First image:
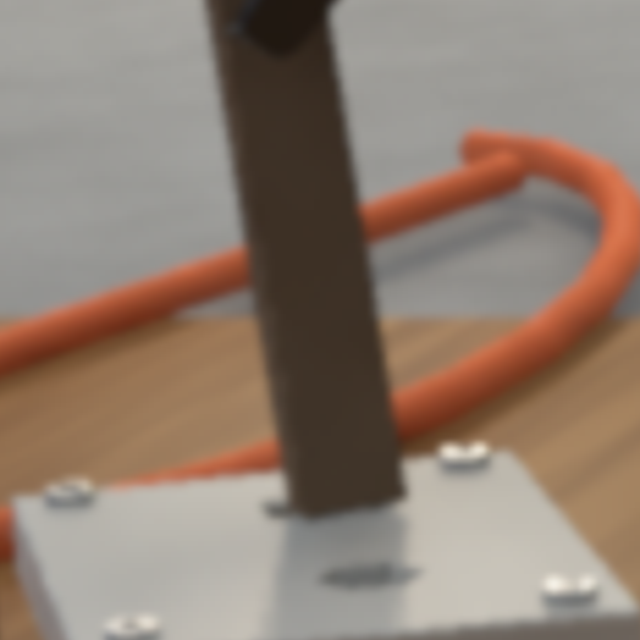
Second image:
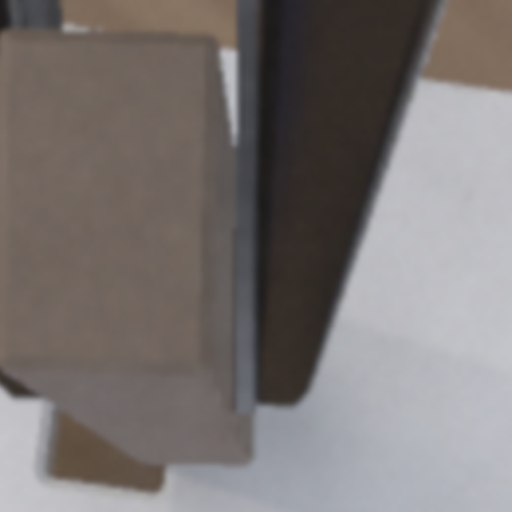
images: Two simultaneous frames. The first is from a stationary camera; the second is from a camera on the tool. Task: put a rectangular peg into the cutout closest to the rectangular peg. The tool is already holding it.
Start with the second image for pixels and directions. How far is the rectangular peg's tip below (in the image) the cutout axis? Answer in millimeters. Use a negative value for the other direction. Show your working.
Tip at [197, 375], cutout at [115, 395]
Gap along the axis ≈ 0.6 mm
Pushed straight in, it lands at [197, 377]
Its miss has a component of 18.2 px up in the image
Scale that way ≈ 16.99 px/mm
Offset = 18.2 / 16.99 = 1.1 mm
Final answer: -1.1
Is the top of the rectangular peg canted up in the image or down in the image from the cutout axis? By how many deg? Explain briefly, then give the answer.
Tip at [197, 375]
50 mm back along its center line: [154, 294]
If it were straight, that would be at [195, 195]
The difference has a component of 97.8 px down in the image
At about 24.29 px/mm, that's 97.8 / 24.29 = 4.0 mm
Its top leans asin(4.0 / 50) = 5° that way, so its tip points up in the image
Final answer: Down, 5 degrees
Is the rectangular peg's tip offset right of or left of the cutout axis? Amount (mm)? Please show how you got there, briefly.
Tip at [197, 375], cutout at [115, 395]
Gap along the axis ≈ 0.6 mm
Pushed straight in, it lands at [197, 377]
Its miss has a component of 82.3 px right
Scale that way ≈ 16.75 px/mm
Offset = 82.3 / 16.75 = 4.9 mm
Final answer: Right, 4.9 mm
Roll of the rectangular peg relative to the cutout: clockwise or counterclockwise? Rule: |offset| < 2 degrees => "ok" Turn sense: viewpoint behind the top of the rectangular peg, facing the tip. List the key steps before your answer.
Across its tip, its midline runs from [145, 374] to [248, 376]
Matched to the cutout, that would run from [146, 367] to [248, 383]
So it's rolled about 7° counterclockwise
Final answer: Counterclockwise
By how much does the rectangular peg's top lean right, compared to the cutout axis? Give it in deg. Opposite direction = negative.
-2
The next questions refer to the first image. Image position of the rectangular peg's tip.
[348, 506]
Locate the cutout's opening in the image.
[324, 504]
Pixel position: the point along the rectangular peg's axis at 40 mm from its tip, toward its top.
[282, 103]
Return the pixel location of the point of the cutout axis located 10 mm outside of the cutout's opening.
[316, 404]
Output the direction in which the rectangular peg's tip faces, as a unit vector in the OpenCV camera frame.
[0.19, 0.97, 0.17]
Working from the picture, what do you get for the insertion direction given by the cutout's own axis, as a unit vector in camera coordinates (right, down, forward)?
[0.10, 0.98, 0.19]
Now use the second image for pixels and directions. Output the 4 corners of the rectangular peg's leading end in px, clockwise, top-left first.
[147, 290], [251, 293], [246, 459], [144, 456]
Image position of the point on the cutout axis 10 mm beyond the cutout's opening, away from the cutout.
[109, 369]
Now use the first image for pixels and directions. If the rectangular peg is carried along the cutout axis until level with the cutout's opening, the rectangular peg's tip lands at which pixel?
[349, 513]
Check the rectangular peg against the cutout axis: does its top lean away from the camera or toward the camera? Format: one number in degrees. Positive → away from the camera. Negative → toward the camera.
+1
